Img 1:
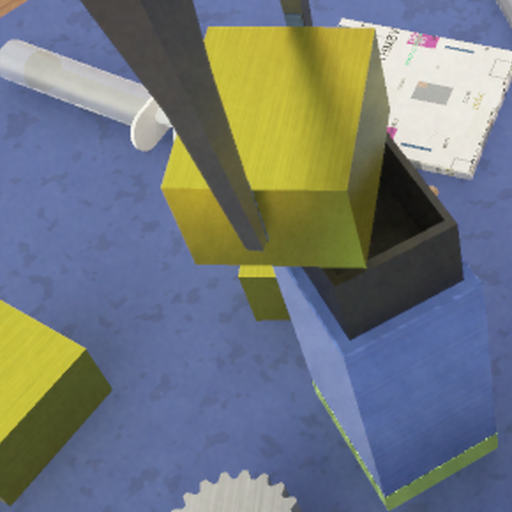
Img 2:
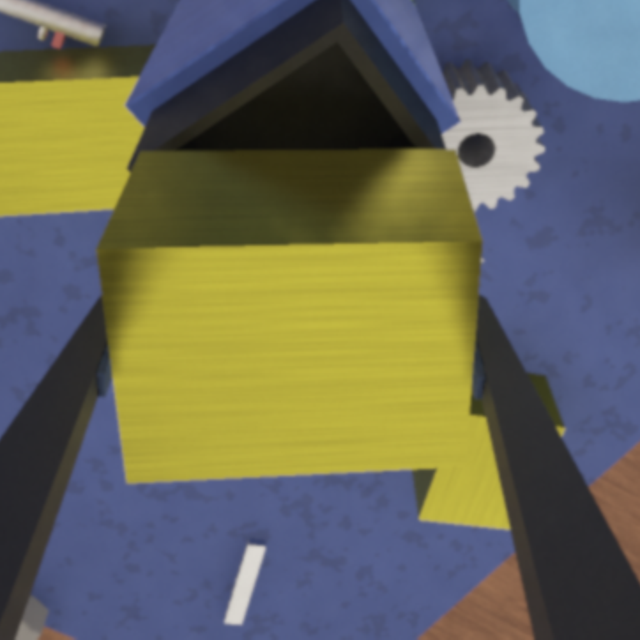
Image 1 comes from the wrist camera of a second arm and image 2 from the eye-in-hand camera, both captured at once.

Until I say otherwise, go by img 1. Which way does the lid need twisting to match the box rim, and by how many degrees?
Counterclockwise, 35°

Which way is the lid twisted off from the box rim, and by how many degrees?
Clockwise, 35°

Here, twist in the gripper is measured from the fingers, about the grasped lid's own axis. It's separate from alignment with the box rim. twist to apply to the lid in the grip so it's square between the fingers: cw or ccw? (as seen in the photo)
cw

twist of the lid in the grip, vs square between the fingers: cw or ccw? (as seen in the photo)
ccw

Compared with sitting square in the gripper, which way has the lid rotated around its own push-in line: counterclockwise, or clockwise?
It has rotated counterclockwise, by 3 degrees.

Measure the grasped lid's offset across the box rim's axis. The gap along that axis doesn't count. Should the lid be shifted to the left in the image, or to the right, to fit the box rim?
It should be shifted to the right.

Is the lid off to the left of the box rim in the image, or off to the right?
It's off to the left.
